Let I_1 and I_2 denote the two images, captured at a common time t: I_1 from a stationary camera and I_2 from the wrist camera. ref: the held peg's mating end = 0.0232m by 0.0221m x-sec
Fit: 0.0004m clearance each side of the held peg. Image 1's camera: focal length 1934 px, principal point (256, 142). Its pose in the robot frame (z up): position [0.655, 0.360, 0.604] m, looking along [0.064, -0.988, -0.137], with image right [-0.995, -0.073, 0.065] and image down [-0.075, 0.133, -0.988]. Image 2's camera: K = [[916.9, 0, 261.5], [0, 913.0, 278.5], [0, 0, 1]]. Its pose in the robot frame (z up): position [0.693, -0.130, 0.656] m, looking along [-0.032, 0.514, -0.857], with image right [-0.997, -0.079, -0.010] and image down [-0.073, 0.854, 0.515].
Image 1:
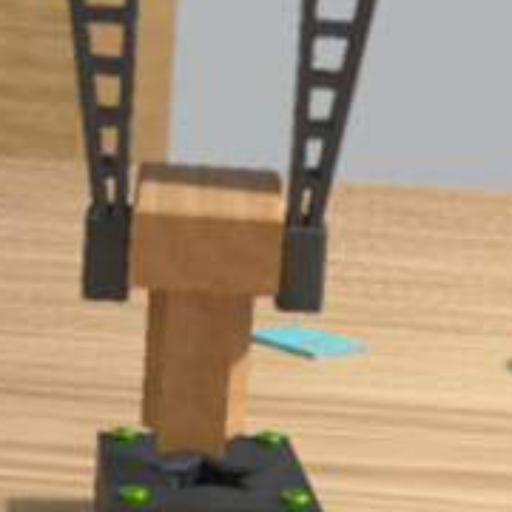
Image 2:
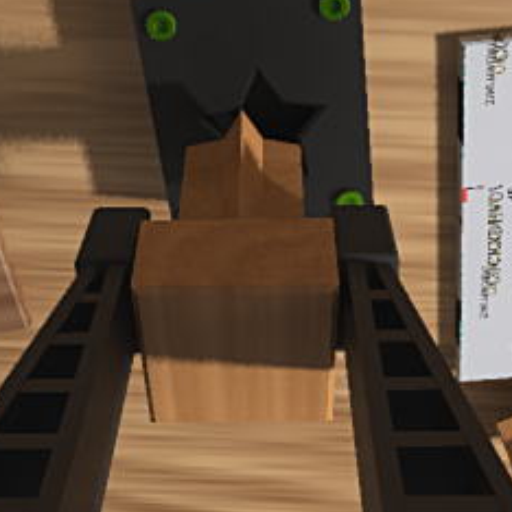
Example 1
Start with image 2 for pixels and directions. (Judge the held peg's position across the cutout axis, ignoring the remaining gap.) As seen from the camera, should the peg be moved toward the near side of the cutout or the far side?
near

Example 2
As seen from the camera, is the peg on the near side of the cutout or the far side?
far

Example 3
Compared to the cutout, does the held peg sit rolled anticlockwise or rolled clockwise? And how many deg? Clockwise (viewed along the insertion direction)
clockwise, 6 degrees

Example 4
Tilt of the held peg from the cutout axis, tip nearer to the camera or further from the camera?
nearer

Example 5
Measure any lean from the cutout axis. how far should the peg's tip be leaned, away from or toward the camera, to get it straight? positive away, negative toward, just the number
+10°

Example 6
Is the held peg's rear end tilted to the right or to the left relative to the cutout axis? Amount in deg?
right, 1 degree
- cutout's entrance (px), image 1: (207, 473)
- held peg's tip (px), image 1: (191, 437)
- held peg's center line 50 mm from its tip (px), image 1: (206, 225)
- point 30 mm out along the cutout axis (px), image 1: (215, 342)
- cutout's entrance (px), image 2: (263, 132)
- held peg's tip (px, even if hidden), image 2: (243, 160)
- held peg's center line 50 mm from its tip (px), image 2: (239, 325)
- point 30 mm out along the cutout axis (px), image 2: (262, 192)
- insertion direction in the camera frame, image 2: [0.01, -0.51, 0.86]
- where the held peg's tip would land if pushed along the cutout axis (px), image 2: (245, 143)
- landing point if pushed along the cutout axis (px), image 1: (189, 476)
